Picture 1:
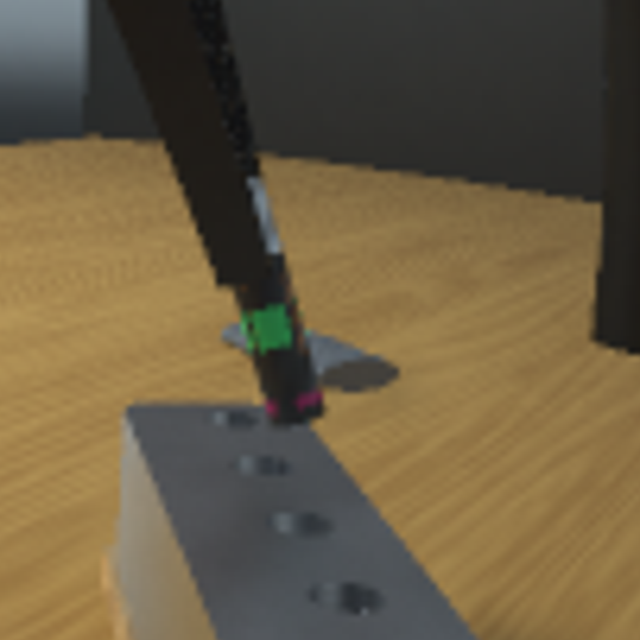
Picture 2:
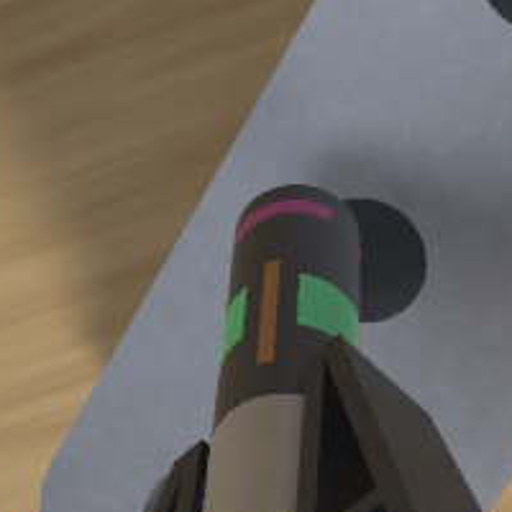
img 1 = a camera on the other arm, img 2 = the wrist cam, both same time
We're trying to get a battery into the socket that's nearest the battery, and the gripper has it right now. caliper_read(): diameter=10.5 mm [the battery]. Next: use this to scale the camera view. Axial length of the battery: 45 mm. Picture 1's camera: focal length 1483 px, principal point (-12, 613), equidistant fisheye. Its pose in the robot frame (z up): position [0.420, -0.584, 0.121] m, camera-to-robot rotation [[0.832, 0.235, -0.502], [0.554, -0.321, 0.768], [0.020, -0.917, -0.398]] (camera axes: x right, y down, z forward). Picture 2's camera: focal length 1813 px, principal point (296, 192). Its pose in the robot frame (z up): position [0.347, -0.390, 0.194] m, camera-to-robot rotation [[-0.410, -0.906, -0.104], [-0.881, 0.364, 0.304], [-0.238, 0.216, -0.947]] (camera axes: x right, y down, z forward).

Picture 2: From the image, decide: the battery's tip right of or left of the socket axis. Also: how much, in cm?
left, 0.38 cm
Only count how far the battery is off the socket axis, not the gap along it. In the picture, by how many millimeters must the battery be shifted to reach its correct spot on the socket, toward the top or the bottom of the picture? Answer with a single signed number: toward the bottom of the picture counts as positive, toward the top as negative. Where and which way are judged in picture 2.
+4.3 mm
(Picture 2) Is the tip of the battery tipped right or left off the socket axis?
left
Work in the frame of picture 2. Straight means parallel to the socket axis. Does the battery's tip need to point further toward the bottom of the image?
Yes
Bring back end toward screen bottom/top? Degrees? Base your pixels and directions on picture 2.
Toward screen top, 16°
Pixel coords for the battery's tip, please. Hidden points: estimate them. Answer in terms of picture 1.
(298, 420)
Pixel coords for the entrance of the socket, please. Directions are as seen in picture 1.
(263, 465)
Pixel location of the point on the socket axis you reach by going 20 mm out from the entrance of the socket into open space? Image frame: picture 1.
(271, 358)
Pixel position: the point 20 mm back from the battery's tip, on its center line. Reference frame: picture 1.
(269, 313)
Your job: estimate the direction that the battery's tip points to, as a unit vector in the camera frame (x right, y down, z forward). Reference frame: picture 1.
[0.30, 0.92, 0.26]
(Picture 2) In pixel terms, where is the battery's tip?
(297, 236)
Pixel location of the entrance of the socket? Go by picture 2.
(363, 260)
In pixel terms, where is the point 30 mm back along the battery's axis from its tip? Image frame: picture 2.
(285, 452)
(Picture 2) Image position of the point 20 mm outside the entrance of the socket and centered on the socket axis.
(311, 325)
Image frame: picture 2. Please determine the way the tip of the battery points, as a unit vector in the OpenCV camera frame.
[0.03, -0.48, 0.88]
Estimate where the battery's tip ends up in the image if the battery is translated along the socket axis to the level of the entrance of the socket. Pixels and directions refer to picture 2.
(321, 211)
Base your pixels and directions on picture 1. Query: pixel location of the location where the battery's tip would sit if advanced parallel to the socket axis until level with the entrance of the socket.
(294, 469)
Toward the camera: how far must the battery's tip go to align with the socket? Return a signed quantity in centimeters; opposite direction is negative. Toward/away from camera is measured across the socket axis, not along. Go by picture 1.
-0.05
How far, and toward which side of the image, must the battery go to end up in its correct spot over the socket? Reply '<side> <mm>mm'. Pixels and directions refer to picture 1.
left 5.7mm
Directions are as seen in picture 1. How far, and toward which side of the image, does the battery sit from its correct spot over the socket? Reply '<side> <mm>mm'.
right 5.7mm
